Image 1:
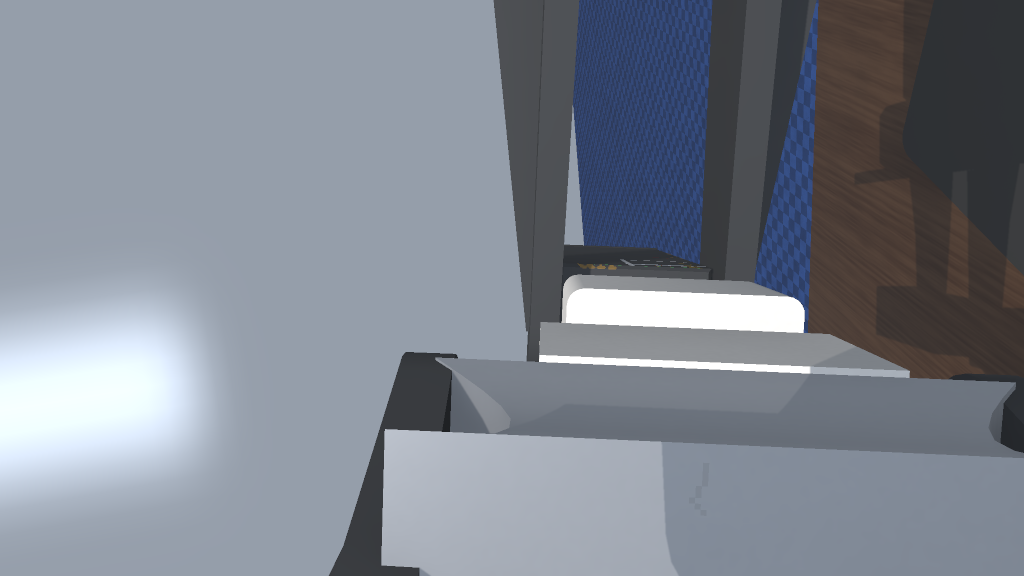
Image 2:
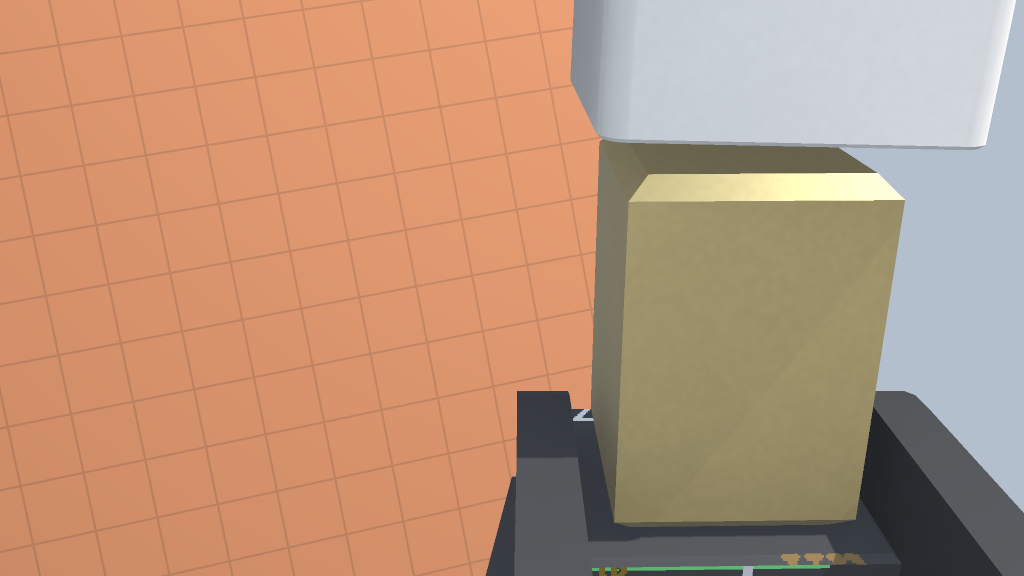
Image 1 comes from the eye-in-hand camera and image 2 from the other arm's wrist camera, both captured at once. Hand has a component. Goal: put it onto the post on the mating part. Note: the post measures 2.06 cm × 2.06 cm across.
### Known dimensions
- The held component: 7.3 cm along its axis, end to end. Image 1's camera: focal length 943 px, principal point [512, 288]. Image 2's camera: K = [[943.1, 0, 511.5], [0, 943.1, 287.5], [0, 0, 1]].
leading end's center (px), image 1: [657, 375]
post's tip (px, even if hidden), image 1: [658, 374]
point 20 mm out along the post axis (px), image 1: [682, 403]
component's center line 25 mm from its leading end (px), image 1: [683, 415]
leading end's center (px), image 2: [748, 110]
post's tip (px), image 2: [735, 148]
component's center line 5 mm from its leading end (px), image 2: [755, 47]
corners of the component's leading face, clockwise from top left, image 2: [568, 79], [854, 86], [996, 151], [598, 143]
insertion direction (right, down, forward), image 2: [0.00, 0.93, 0.36]
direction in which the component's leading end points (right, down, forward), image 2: [-0.03, 0.93, 0.36]
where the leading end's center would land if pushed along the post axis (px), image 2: [744, 148]
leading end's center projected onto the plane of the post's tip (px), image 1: [654, 371]

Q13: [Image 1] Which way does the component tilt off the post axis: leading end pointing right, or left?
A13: right

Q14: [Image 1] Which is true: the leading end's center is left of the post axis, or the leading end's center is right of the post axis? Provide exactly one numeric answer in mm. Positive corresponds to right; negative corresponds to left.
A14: -0.6
